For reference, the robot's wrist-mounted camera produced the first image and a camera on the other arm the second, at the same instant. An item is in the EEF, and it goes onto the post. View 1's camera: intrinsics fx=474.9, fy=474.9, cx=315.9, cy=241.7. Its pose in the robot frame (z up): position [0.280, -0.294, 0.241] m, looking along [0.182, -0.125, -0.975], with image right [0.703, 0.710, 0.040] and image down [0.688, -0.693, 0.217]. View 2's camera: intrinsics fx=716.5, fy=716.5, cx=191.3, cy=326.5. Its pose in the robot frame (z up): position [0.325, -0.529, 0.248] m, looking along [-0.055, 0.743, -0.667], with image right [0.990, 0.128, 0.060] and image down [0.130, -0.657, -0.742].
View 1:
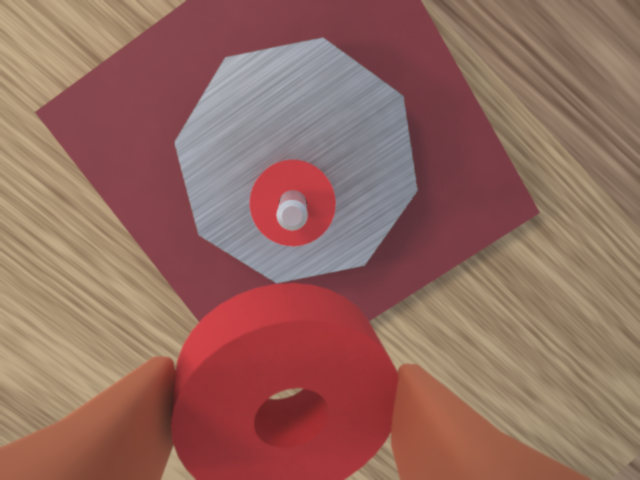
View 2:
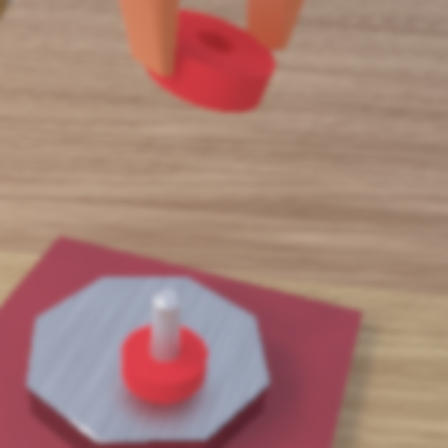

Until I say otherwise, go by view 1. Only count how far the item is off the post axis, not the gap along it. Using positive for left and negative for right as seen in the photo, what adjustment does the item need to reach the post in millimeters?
-1.2 mm
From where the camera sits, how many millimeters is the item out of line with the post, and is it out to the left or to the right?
1.2 mm, to the left
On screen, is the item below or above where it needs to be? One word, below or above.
below
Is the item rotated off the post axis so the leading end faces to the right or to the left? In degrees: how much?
left, 10°
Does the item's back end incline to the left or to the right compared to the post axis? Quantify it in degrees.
right, 10°
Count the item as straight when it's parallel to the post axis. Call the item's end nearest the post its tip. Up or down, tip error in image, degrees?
Up 11°
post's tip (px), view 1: [292, 216]
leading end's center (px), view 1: [281, 372]
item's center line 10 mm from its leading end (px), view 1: [290, 412]
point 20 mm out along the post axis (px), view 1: [291, 226]
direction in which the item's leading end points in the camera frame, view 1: [-0.22, -0.40, 0.89]
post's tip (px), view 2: [167, 295]
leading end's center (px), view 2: [203, 78]
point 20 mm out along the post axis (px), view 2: [169, 253]
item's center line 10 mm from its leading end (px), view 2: [214, 46]
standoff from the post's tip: 91.7 mm
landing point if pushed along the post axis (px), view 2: [185, 315]
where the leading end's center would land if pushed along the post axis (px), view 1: [289, 251]
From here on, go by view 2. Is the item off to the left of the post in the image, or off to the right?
It's off to the right.
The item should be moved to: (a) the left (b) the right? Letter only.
a
